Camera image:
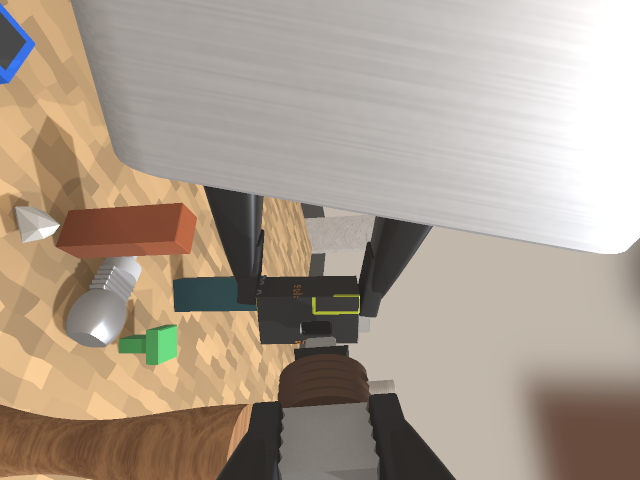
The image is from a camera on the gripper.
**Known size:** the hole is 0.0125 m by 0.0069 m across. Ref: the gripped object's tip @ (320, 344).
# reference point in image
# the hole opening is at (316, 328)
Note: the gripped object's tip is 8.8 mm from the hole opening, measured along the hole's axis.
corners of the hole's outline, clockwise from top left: (300, 322), (331, 321), (331, 335), (301, 335)
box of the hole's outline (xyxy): [300, 321, 331, 335]
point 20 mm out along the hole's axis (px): (315, 363)
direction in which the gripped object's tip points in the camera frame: [-0.03, -0.31, 0.95]
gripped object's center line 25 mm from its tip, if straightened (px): (321, 394)
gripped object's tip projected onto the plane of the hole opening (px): (320, 329)
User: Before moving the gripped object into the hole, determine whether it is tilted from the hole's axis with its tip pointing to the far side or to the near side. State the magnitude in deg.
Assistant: 7° to the far side
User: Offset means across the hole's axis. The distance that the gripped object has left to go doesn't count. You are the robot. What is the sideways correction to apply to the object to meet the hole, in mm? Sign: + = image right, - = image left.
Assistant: -2.0 mm
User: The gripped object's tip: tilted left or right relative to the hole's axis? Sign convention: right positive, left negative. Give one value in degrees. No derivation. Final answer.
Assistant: -2
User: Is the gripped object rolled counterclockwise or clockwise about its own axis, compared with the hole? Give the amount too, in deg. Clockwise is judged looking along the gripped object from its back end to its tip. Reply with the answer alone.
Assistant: 2° counterclockwise
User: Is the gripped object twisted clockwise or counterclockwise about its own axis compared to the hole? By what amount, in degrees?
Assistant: 2° counterclockwise
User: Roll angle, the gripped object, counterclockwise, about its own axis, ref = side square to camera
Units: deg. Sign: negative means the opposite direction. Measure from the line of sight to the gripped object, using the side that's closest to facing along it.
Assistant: 0
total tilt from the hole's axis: 7°
